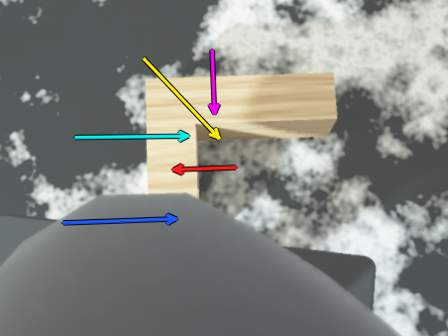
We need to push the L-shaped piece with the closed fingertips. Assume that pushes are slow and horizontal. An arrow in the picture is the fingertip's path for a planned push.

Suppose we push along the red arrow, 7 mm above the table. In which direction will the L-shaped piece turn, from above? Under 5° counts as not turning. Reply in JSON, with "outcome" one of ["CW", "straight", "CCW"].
{"outcome": "CW"}
